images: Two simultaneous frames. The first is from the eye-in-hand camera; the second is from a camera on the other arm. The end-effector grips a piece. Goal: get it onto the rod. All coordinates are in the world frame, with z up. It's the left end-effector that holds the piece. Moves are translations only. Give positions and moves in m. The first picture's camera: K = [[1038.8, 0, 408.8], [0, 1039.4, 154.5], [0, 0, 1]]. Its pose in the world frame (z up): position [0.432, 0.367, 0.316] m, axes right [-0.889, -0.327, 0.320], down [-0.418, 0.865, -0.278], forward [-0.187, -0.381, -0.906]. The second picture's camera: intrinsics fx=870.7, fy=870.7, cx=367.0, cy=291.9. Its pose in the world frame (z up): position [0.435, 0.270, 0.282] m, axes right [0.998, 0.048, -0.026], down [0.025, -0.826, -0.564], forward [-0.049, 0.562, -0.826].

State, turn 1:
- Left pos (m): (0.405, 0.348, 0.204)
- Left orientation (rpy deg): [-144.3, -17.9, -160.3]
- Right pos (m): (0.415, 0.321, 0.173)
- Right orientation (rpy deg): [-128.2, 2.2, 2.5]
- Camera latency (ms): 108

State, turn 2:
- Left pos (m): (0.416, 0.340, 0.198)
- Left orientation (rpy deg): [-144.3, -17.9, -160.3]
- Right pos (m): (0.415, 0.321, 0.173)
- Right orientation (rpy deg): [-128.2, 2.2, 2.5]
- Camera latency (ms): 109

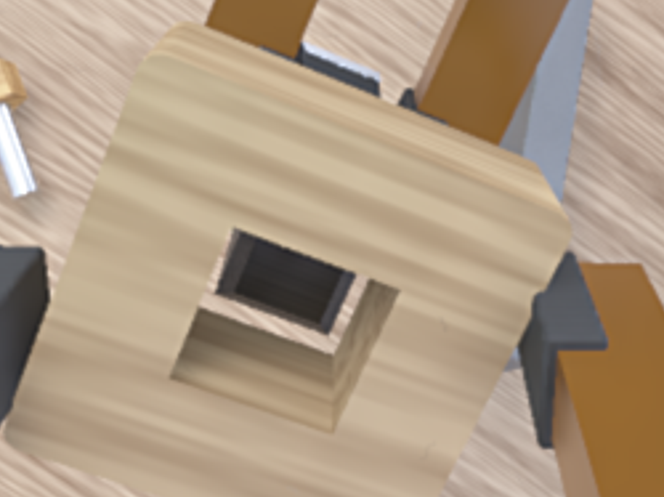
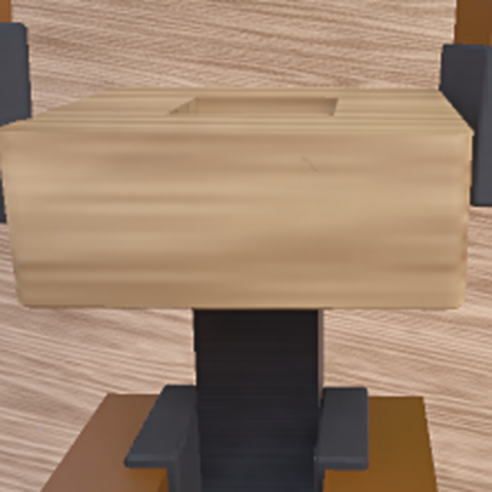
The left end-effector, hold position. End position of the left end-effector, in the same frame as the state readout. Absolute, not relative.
(0.416, 0.340, 0.198)

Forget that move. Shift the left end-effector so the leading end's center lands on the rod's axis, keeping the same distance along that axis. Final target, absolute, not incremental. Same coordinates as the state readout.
(0.415, 0.341, 0.198)

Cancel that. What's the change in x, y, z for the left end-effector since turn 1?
(0.011, -0.008, -0.006)
